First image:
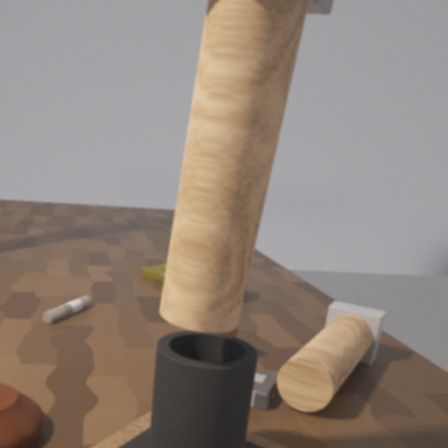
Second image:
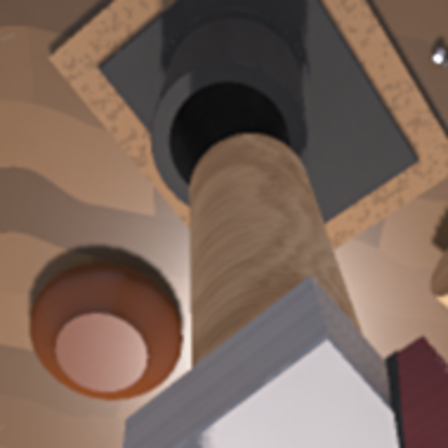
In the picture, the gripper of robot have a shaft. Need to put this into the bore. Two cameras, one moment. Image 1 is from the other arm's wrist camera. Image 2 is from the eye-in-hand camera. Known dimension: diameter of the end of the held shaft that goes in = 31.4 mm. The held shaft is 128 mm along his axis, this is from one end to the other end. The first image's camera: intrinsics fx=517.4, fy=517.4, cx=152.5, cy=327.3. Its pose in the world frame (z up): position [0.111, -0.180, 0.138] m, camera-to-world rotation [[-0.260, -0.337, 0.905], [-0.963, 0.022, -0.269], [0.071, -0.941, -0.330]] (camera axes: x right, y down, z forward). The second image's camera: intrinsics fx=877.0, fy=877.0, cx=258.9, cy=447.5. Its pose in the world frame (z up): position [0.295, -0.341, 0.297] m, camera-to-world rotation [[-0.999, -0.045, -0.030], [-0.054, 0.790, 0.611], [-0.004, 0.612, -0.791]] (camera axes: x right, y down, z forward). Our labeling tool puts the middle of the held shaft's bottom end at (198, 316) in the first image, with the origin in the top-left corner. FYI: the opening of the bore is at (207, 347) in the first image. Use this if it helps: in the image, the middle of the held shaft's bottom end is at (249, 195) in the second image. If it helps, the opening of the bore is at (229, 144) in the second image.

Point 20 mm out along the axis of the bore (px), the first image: (212, 301)
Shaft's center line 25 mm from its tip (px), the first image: (210, 255)
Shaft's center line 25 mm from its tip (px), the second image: (255, 230)
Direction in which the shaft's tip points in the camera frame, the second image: [-0.07, -0.57, 0.82]
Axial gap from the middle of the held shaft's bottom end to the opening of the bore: 15.8 mm
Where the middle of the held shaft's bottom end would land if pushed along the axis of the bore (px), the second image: (250, 173)
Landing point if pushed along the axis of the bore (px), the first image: (194, 353)
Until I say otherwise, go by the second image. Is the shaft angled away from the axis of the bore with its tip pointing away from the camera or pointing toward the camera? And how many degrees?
3° away
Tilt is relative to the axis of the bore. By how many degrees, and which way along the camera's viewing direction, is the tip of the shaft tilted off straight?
3° away from the camera
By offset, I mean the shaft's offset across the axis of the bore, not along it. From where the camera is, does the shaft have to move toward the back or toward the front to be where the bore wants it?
front
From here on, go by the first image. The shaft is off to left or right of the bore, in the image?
Left
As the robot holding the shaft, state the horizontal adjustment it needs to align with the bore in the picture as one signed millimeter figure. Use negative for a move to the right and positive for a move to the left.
-4.7 mm
